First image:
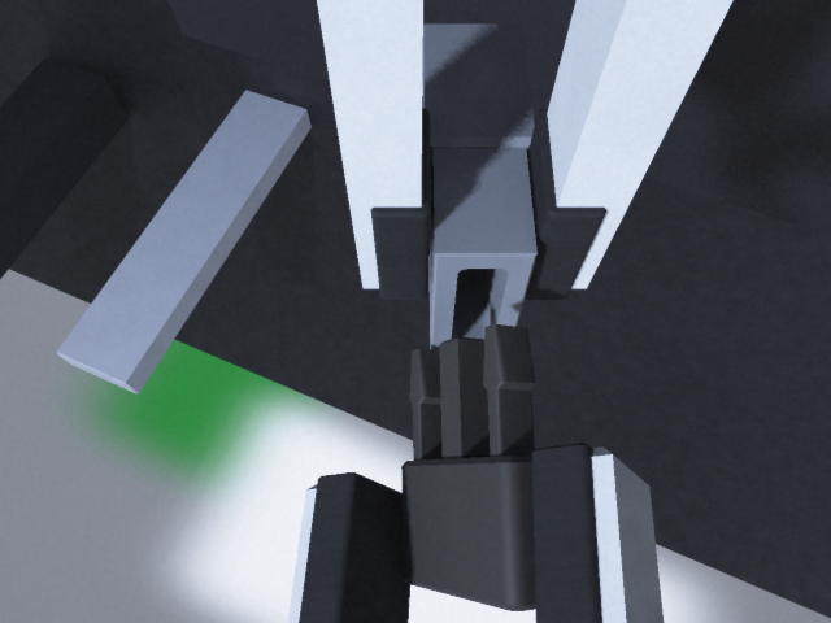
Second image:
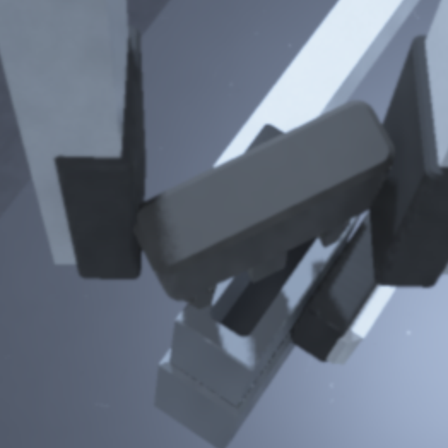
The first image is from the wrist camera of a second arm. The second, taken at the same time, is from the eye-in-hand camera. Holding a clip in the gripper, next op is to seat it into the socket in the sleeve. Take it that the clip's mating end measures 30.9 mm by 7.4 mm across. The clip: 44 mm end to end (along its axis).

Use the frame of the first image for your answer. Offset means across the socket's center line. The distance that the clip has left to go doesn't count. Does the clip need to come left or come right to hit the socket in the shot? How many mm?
Right, 2.2 mm

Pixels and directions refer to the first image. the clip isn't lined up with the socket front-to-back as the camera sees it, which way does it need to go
forward, toward the camera

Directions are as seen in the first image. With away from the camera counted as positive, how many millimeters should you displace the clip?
-2.5 mm

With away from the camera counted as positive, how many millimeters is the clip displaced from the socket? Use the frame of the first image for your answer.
2.5 mm

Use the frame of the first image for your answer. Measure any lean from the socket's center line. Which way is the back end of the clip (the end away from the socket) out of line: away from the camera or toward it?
Away from the camera

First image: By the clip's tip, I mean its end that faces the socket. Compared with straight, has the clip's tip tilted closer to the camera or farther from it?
Closer to the camera.
